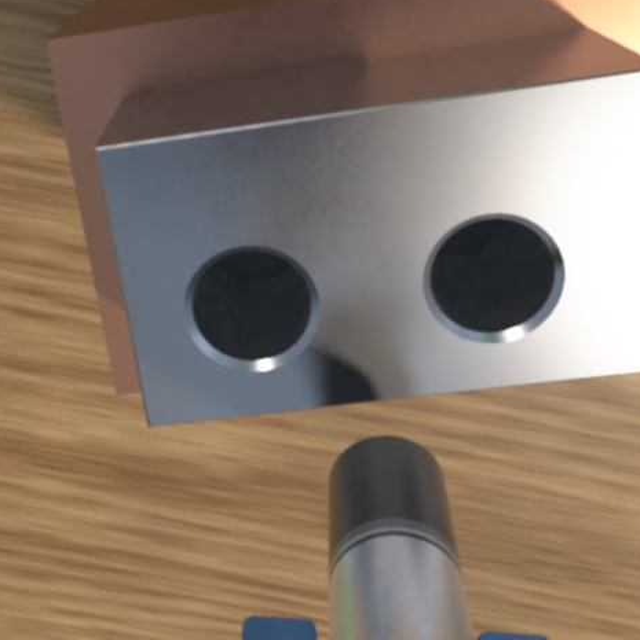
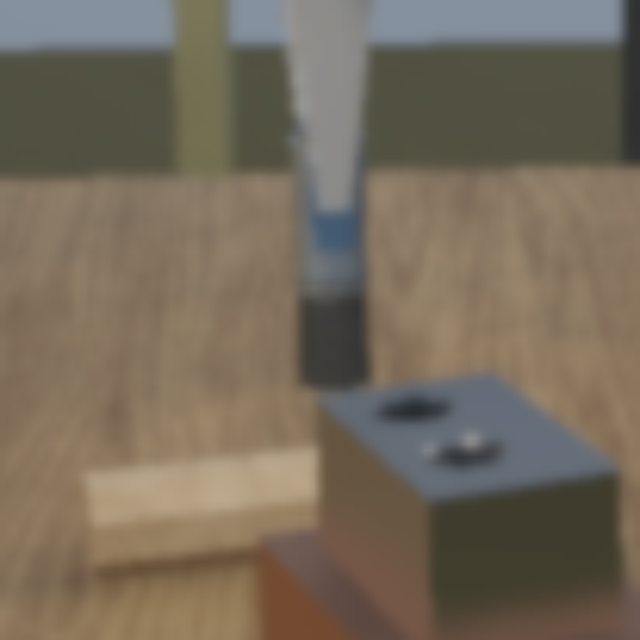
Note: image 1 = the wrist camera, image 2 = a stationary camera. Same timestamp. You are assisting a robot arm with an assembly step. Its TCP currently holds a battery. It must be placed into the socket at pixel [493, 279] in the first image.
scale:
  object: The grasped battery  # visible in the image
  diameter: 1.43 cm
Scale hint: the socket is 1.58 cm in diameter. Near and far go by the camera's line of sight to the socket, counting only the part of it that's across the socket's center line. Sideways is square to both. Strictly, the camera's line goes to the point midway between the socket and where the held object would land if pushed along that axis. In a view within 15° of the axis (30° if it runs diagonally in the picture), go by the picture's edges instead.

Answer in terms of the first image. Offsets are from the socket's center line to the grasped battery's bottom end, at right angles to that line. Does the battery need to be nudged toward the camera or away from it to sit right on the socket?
Toward it
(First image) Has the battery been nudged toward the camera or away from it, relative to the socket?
Away from it
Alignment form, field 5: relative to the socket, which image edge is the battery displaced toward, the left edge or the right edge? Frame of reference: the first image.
Left edge
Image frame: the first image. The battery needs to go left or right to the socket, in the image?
Right
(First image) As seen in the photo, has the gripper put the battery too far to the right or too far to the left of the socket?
It has put it too far to the left.
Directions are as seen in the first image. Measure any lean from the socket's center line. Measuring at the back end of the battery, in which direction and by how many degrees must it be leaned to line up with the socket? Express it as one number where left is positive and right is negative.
-3°
